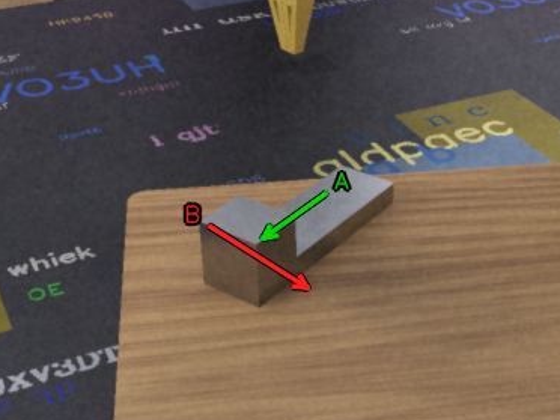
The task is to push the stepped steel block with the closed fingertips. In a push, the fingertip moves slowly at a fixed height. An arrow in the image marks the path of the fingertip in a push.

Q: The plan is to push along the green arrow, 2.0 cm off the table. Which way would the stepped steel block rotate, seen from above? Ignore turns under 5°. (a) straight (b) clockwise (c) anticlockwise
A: a
